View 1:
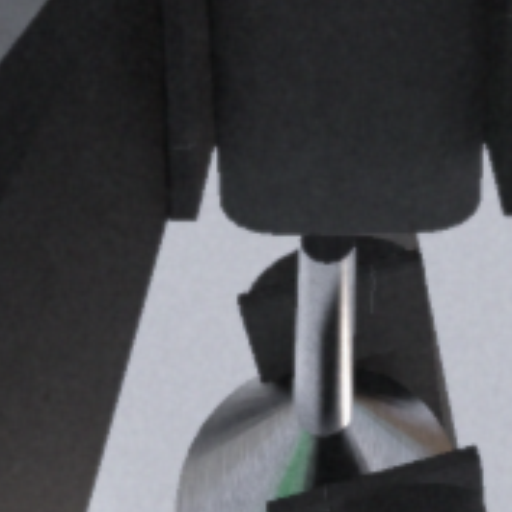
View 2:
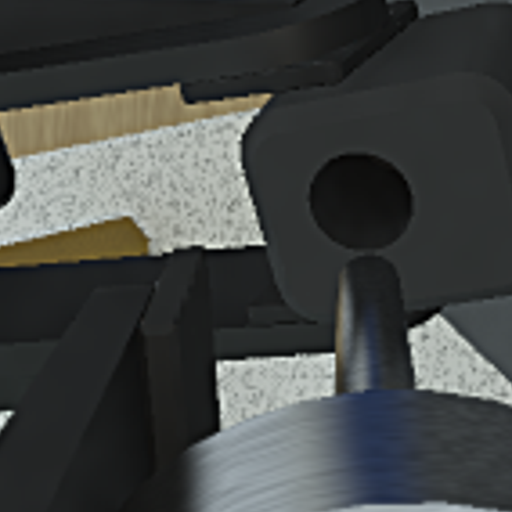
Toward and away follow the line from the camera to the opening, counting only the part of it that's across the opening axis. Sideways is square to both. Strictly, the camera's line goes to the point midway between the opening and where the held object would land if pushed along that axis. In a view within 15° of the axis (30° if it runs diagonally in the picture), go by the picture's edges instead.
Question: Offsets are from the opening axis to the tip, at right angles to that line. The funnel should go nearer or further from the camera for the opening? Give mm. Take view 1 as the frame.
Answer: Nearer, 2.1 mm.

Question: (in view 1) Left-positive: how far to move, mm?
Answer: -3.6 mm

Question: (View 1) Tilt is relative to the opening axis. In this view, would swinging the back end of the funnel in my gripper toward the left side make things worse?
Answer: Yes

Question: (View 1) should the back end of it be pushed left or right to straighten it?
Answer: right

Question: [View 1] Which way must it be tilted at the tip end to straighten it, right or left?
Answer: left

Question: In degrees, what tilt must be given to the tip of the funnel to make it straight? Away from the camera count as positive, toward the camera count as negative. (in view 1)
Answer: +12°

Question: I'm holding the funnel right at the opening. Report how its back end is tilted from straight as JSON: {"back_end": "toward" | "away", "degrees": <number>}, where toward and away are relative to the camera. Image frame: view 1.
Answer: {"back_end": "away", "degrees": 12}

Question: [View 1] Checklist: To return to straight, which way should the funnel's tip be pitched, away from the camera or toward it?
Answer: The tip should be pitched 12° away from the camera.
